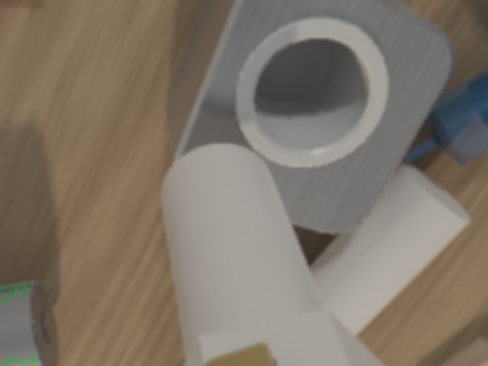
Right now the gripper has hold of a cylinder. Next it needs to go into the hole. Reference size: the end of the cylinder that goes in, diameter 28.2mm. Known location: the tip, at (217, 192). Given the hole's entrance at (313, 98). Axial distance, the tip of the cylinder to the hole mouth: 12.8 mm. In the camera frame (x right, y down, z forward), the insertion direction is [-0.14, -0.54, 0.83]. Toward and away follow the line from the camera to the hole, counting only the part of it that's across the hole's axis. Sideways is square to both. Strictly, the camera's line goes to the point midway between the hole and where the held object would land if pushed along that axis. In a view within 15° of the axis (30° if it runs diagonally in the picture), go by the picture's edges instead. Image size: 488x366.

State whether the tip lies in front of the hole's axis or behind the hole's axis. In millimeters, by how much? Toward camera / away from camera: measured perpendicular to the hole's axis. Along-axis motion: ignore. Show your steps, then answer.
Tip at (217, 192), hole at (313, 98)
Gap along the axis ≈ 12.8 mm
Pushed straight in, it lands at (211, 169)
Its miss has a component of 24.9 px away from the viewer
Scale that way ≈ 3.45 px/mm
Offset = 24.9 / 3.45 = 7.2 mm
=> 7.2 mm behind

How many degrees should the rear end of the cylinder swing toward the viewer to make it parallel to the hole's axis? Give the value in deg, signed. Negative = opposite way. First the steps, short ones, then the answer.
Tip at (217, 192)
50 mm back along its center line: (256, 336)
If it were straight, that would be at (249, 322)
The difference has a component of 15.9 px away from the viewer
At about 3.97 px/mm, that's 15.9 / 3.97 = 4.0 mm
Its rear end leans asin(4.0 / 50) = 5° that way, so its tip points toward the viewer
=> 5

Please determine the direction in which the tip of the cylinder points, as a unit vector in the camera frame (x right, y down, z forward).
[-0.17, -0.60, 0.78]
